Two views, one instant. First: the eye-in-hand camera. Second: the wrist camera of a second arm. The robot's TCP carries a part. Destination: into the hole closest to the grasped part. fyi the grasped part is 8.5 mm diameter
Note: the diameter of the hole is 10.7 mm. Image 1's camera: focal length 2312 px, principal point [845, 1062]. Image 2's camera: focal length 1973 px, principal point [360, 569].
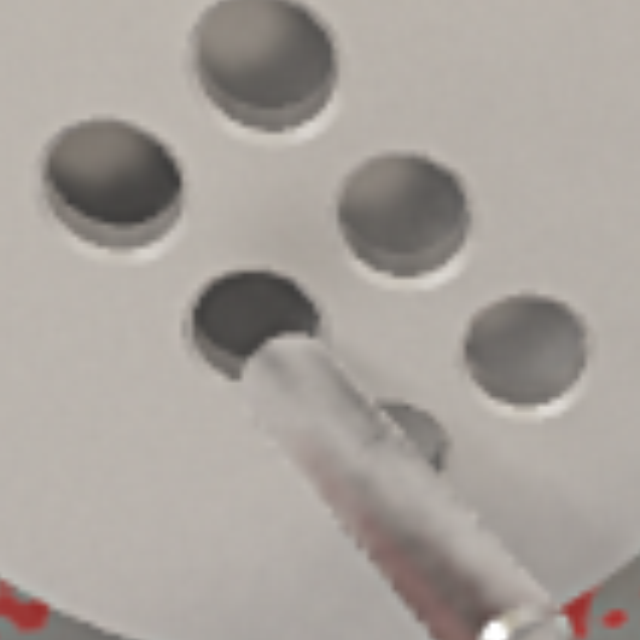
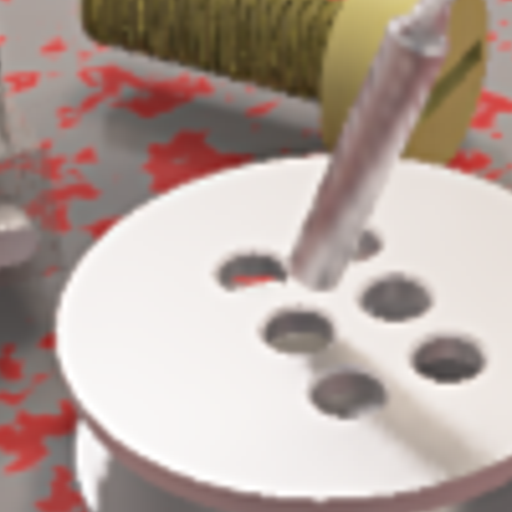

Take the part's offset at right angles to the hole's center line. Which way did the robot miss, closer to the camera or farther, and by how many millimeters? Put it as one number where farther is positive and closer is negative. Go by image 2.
+1 mm
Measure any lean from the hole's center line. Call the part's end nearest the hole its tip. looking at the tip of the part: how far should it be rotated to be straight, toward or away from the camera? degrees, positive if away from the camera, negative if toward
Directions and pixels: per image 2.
-3.1°
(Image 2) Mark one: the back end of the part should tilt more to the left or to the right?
left
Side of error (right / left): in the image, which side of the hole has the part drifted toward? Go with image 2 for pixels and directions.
Right
